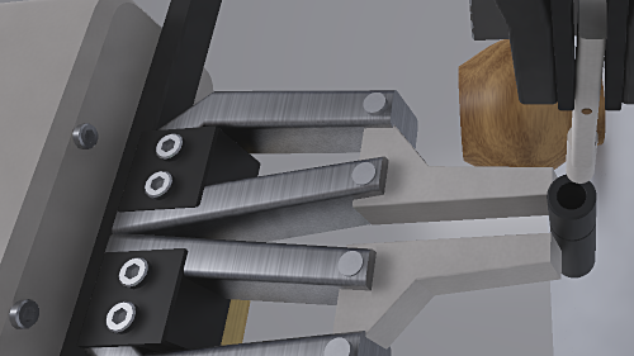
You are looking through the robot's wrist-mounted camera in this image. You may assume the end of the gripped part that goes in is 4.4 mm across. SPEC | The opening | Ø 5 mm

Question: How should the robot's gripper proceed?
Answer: Swing the gripped part's rear end 3° to the left, pivoting on its leading end. Move the gripped part 1 mm to the left and 1 mm further from the camera. Then slide it straight in.
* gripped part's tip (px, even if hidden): (579, 172)
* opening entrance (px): (571, 195)
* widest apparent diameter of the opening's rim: 29 px
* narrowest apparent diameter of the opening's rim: 27 px
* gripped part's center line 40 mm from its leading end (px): (591, 25)
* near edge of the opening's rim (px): (572, 209)
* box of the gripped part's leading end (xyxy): [567, 161, 592, 183]
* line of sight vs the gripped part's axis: 25°
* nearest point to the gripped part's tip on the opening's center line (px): (570, 167)
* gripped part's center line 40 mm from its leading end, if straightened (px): (576, 26)
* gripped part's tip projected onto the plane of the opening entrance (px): (580, 199)
